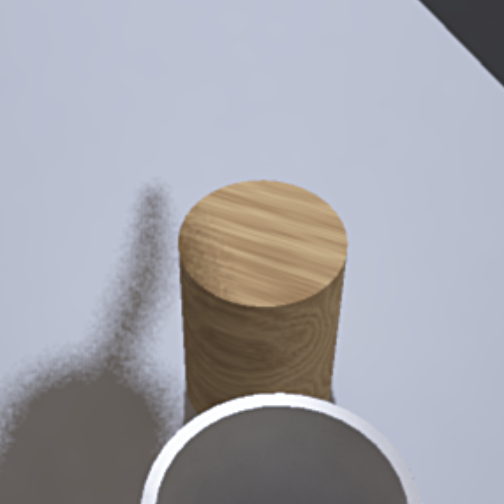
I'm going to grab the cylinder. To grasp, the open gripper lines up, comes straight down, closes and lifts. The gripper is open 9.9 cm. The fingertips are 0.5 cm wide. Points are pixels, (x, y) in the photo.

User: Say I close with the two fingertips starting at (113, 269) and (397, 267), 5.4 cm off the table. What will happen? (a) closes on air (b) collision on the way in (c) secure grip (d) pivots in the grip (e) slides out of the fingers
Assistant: c
